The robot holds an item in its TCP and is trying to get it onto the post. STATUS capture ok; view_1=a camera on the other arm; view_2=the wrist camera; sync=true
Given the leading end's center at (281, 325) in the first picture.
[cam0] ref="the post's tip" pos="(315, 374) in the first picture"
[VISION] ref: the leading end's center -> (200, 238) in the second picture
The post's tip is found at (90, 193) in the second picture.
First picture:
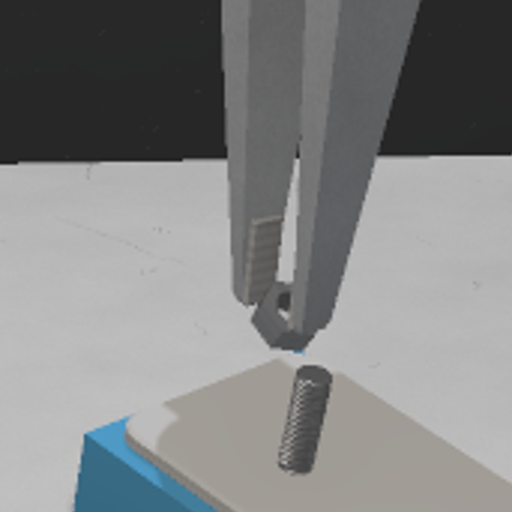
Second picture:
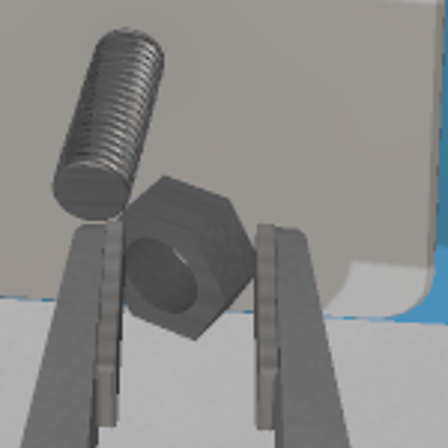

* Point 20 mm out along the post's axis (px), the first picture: (339, 264)
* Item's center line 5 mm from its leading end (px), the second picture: (161, 274)
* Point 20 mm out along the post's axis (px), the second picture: (34, 384)
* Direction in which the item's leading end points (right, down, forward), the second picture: [0.54, -0.50, 0.68]
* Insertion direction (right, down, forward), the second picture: [0.13, -0.64, 0.76]
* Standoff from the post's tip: 4 mm
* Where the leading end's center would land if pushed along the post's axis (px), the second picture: (207, 203)
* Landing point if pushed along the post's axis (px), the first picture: (276, 347)
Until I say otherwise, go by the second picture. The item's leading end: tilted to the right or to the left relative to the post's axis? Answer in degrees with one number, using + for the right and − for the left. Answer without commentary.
26
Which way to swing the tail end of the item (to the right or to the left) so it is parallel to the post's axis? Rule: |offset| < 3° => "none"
Right
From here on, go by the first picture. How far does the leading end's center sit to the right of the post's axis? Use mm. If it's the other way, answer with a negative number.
-7
